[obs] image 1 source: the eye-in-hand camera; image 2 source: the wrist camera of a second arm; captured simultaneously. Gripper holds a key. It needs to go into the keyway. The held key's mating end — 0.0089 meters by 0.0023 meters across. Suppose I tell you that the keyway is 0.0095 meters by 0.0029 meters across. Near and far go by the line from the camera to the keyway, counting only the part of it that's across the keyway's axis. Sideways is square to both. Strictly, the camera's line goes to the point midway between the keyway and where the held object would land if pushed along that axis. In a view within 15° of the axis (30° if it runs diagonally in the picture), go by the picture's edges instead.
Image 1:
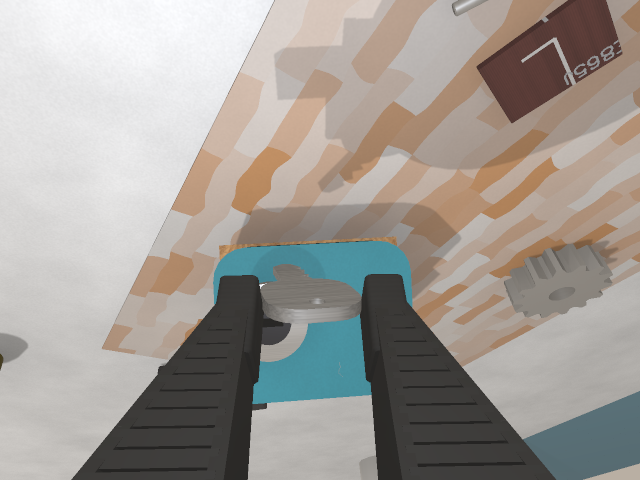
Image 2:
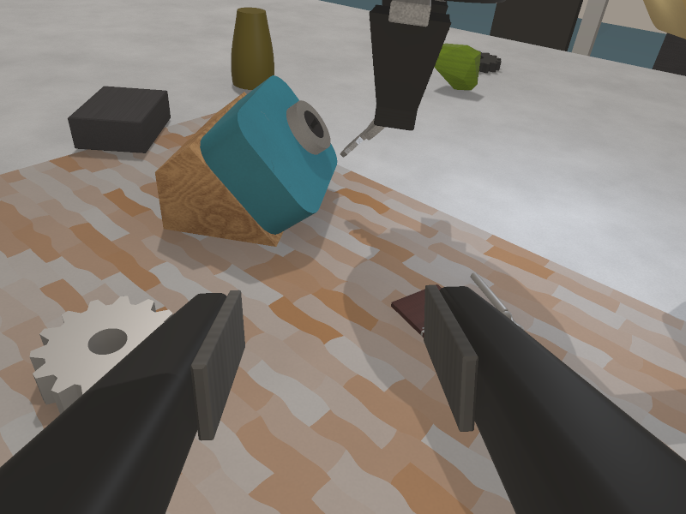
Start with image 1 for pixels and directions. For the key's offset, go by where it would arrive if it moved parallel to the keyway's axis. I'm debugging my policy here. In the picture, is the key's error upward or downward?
Upward

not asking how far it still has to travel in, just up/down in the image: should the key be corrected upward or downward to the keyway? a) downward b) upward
a

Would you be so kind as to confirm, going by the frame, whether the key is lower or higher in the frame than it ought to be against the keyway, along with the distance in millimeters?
Higher, 18.5 mm

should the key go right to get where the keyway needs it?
no

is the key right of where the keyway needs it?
yes

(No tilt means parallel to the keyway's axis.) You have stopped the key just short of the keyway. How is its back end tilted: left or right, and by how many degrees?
Right, 12°

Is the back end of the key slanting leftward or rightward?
It slants rightward.

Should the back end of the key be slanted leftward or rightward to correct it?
It should be slanted leftward.

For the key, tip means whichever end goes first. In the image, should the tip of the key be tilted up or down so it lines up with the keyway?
down
